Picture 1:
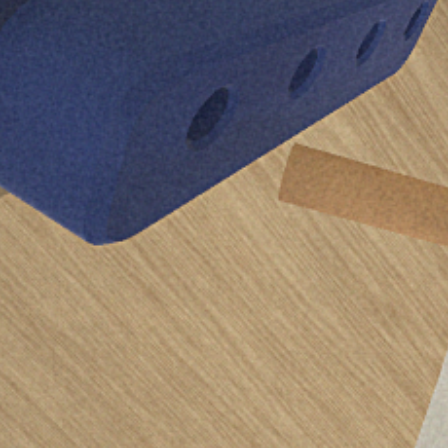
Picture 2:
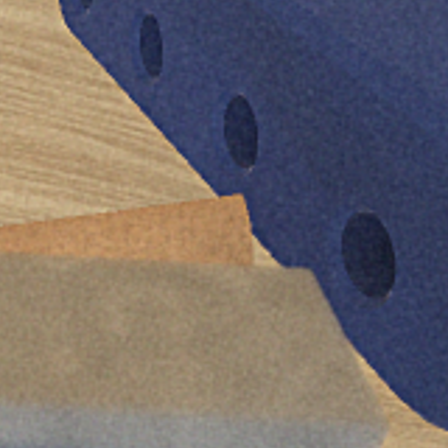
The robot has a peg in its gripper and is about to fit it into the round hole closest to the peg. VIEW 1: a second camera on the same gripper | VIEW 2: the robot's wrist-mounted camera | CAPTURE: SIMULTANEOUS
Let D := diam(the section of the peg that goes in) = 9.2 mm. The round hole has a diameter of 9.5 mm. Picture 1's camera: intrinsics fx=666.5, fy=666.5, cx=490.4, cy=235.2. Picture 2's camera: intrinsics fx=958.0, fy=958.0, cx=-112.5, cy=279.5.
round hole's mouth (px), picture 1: (213, 118)
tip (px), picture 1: (287, 172)
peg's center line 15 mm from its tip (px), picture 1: (382, 198)
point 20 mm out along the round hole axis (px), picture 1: (328, 193)
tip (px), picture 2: (244, 237)
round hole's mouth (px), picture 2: (359, 256)
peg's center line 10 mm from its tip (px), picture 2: (148, 249)
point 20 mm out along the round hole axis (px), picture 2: (184, 289)
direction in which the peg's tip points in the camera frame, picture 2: [0.97, -0.12, -0.21]
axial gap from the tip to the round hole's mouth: 12.2 mm
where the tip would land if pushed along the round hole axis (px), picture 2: (350, 218)
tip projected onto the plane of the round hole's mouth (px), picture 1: (220, 128)
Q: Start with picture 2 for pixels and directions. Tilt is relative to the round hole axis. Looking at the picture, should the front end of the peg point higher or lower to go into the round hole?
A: higher
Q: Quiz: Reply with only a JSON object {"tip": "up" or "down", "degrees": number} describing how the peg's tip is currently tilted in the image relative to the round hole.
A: {"tip": "down", "degrees": 3.7}
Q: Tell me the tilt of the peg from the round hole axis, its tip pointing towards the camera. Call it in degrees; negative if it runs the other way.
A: 19.3
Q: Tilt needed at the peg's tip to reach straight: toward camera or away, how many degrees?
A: Away, 19.3°
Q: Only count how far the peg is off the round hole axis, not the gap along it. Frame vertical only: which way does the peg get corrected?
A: Toward the bottom
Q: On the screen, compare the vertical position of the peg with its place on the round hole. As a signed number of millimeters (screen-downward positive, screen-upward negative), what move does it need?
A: +4.2 mm
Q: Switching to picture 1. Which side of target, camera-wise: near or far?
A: Far.
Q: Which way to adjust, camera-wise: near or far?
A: Near.
